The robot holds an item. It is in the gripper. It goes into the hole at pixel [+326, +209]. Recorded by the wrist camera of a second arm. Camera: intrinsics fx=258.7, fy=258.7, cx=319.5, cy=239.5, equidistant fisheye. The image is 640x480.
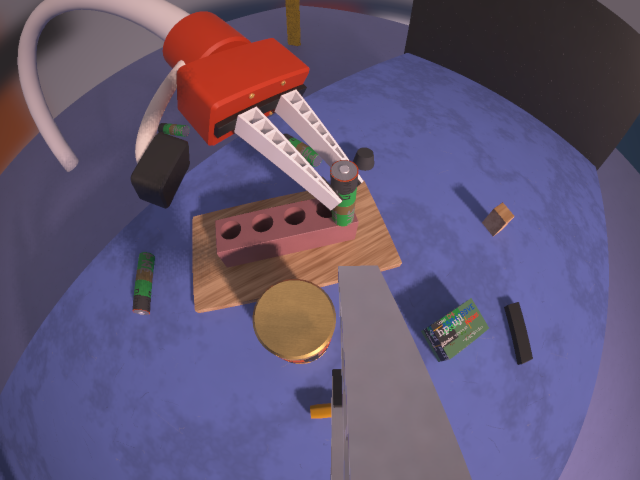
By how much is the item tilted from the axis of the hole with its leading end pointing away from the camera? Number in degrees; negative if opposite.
6
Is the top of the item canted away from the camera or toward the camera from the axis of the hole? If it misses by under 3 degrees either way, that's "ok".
Toward
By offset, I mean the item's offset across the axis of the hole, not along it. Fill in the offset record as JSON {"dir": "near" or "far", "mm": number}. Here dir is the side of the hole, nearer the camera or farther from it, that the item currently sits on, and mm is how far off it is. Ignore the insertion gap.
{"dir": "near", "mm": 10.4}
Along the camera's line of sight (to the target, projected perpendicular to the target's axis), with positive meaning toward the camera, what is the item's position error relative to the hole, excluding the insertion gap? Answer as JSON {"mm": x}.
{"mm": 10.4}
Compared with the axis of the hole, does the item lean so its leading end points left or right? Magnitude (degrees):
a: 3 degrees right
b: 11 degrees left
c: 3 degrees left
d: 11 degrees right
a
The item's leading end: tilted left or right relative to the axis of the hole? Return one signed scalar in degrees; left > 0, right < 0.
-3
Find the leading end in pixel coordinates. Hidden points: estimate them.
(342, 216)
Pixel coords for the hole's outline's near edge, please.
(325, 217)
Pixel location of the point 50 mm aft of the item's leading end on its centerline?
(343, 186)
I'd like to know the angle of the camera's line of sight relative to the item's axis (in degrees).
29 degrees
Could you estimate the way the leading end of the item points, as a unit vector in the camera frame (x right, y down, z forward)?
[0.06, 0.41, 0.91]
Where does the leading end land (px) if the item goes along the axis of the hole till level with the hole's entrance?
(342, 219)
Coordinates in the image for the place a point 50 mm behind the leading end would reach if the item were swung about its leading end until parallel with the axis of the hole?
(347, 181)
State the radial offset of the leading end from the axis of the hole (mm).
19.6 mm
